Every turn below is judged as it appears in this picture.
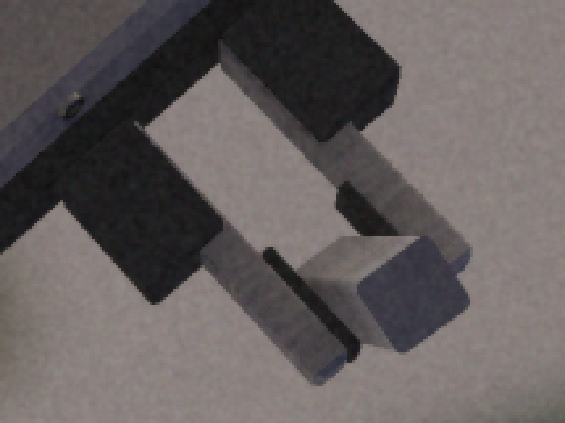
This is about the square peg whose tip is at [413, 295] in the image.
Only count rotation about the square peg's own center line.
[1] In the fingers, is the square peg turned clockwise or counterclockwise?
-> clockwise
